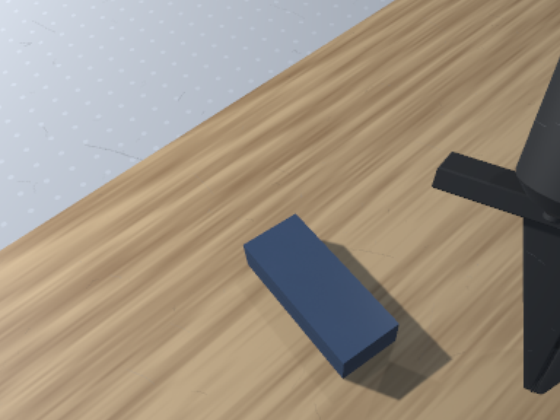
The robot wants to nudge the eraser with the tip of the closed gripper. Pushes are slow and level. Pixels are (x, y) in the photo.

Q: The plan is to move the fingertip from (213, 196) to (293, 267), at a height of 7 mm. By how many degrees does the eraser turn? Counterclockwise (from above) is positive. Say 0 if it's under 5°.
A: 0
